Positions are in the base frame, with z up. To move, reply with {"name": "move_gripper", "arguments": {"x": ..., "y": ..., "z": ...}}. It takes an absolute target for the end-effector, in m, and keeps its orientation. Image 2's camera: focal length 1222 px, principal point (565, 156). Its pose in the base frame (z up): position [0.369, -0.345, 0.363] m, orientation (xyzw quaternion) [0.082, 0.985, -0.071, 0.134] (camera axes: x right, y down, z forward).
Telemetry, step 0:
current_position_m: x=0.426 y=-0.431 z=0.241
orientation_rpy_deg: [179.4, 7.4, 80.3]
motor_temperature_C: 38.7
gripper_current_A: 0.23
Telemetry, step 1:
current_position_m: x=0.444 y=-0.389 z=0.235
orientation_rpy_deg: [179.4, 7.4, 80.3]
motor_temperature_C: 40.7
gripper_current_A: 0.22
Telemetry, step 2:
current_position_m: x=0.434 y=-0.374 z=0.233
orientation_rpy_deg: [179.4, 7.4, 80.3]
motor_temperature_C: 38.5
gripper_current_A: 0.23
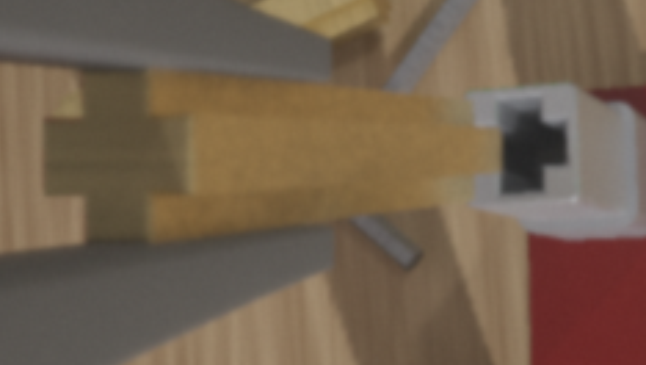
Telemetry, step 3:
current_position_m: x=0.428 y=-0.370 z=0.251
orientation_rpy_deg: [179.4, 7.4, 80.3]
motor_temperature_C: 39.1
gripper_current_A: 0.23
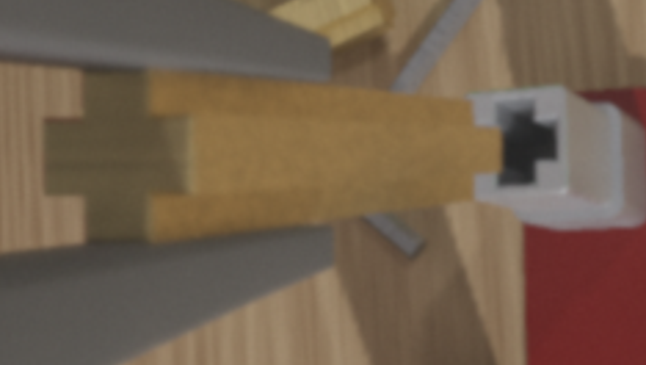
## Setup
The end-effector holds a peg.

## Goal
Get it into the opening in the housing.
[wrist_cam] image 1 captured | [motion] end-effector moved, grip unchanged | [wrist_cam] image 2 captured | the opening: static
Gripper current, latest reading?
0.23 A
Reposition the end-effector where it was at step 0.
{"name": "move_gripper", "arguments": {"x": 0.426, "y": -0.431, "z": 0.241}}
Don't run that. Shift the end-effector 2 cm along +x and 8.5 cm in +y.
{"name": "move_gripper", "arguments": {"x": 0.448, "y": -0.285, "z": 0.251}}
